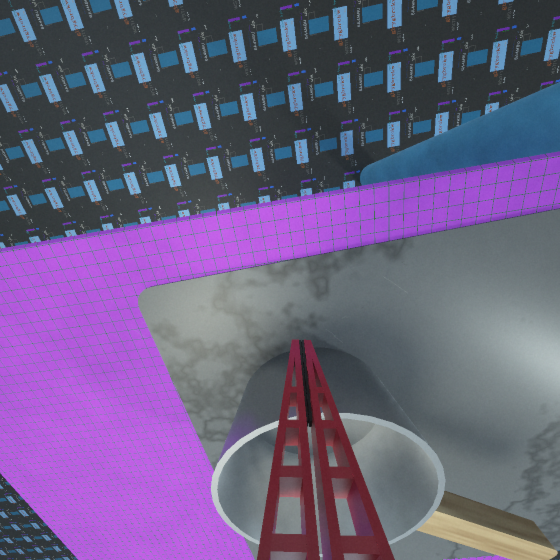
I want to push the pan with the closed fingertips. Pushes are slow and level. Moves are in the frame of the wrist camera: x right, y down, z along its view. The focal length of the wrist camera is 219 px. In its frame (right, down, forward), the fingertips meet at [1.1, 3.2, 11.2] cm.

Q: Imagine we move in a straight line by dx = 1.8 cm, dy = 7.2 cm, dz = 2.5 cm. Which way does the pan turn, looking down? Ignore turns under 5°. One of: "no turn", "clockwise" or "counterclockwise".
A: no turn

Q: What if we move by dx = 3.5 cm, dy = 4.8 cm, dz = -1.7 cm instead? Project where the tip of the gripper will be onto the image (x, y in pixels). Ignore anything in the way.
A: [384, 463]

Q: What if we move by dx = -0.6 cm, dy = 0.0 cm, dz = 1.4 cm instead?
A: [287, 335]

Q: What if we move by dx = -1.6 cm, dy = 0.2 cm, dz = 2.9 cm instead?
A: [271, 332]
